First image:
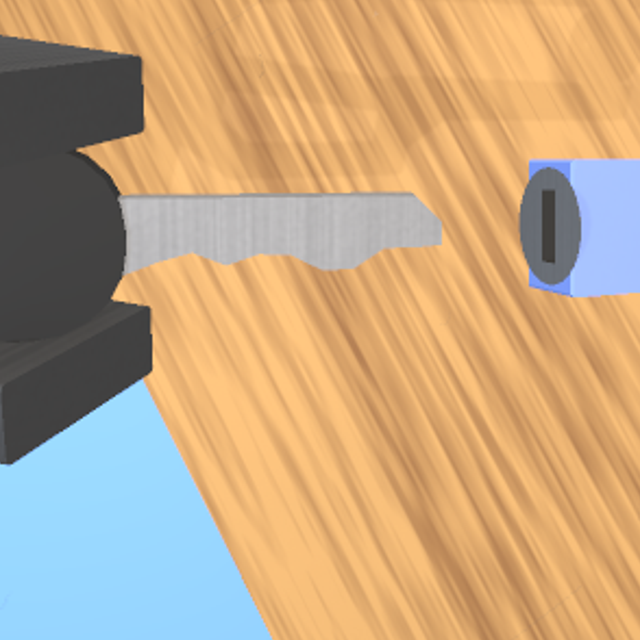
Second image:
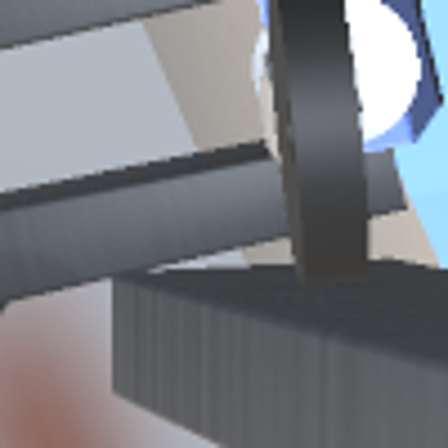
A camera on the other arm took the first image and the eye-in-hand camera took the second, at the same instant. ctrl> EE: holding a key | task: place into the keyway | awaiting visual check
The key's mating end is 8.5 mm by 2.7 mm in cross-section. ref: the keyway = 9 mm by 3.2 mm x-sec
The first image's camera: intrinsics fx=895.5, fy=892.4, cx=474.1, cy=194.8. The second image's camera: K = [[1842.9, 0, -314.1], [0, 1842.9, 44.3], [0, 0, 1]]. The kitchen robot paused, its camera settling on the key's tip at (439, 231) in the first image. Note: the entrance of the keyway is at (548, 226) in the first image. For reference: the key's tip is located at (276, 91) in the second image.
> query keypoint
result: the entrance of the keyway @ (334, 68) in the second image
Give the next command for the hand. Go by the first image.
Swing the key's tail end 11.3° toward the camera, pivoting on its tip. Twist it 7.4° counterclockwise, as seen from its tail end. Move the key 3.0 mm away from the camera. Then guide it straight in.
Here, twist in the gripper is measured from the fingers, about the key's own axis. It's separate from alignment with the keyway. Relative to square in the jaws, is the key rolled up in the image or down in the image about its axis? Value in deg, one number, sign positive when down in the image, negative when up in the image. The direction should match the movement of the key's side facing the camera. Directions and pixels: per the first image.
-5.5
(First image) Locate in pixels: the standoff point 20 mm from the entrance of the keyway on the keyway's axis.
(396, 231)
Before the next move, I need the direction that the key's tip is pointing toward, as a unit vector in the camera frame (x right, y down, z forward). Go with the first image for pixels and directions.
[0.96, -0.01, 0.26]
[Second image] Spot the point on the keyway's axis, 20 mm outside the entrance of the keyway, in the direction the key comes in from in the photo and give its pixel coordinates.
(305, 86)
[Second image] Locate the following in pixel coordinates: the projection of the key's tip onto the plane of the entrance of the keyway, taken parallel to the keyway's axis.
(301, 76)
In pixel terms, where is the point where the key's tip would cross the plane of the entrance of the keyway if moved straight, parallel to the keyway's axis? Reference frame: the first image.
(561, 226)
